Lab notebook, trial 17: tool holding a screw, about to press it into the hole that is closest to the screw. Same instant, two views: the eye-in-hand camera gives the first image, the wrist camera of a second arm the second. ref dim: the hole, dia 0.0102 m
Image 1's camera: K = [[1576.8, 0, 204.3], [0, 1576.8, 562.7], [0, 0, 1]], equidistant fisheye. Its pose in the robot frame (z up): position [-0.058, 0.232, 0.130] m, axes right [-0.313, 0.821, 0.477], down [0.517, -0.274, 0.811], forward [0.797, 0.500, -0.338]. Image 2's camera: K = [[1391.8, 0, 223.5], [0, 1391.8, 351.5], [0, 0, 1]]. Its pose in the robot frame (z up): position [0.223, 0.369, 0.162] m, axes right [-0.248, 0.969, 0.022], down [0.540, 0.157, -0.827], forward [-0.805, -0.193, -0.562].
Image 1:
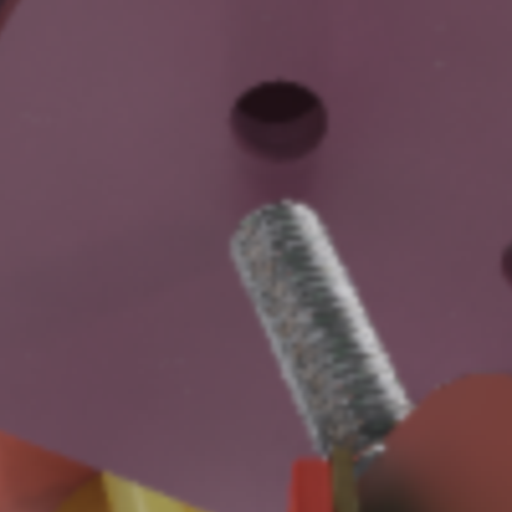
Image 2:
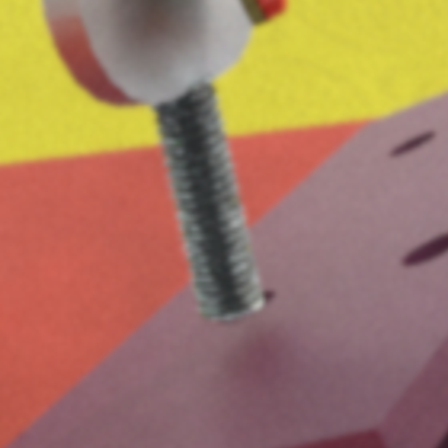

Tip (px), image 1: (274, 235)
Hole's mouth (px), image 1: (278, 122)
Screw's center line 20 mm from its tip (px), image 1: (335, 367)
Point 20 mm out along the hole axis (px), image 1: (287, 238)
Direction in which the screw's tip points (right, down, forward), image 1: [-0.27, -0.77, 0.57]
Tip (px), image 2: (232, 309)
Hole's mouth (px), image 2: (246, 307)
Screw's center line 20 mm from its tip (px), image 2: (202, 181)
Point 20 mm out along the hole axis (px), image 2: (186, 195)
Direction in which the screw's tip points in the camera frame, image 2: [0.21, 0.91, 0.36]
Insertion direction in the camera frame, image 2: [0.46, 0.85, 0.26]
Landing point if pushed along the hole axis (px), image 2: (243, 329)
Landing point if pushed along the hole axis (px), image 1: (273, 215)

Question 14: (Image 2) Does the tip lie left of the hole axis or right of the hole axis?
Left

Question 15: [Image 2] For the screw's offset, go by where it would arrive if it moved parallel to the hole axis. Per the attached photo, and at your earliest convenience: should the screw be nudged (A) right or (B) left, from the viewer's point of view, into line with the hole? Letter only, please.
A

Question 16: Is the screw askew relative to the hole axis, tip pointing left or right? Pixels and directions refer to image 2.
Left

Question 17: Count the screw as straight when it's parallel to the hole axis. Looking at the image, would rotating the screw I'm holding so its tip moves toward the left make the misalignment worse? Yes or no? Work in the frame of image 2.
Yes

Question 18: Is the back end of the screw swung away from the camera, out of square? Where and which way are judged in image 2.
No

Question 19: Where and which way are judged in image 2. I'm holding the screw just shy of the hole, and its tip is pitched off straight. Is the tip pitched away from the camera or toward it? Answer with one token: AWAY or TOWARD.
AWAY

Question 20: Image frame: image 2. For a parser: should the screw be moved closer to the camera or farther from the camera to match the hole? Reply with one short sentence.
It should be moved farther from the camera.
